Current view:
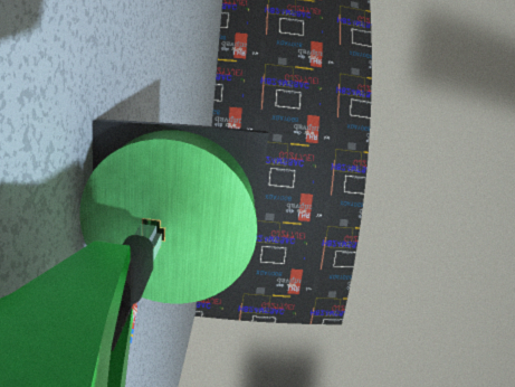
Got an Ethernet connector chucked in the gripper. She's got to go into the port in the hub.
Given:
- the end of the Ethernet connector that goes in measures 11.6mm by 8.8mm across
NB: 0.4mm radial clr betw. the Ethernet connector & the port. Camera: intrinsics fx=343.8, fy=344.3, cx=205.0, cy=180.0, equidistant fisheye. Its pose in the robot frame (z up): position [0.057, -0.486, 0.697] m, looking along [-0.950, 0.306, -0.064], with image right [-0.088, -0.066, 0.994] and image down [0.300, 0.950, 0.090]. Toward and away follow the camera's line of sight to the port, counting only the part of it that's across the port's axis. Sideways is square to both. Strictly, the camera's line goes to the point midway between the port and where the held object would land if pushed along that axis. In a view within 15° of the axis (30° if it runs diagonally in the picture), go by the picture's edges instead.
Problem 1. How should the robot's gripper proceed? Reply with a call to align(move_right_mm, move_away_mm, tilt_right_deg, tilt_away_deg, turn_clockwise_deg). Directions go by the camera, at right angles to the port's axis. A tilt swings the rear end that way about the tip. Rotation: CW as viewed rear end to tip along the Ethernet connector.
align(0.1, -0.1, 0, 0, 0)
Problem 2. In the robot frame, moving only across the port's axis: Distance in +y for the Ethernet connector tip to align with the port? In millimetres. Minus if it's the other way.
0.0
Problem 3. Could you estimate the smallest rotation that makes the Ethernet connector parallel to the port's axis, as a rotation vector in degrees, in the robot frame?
[0, 0, 0]
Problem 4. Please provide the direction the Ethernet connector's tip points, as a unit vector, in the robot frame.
[-1.00, 0.00, 0.00]
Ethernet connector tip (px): (148, 237)
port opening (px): (151, 233)
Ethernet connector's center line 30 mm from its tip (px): (128, 276)
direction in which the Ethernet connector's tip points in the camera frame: [0.09, -0.30, 0.95]
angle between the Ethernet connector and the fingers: 0°
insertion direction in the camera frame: [0.09, -0.30, 0.95]
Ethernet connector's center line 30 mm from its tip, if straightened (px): (128, 276)
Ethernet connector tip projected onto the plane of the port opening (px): (150, 232)
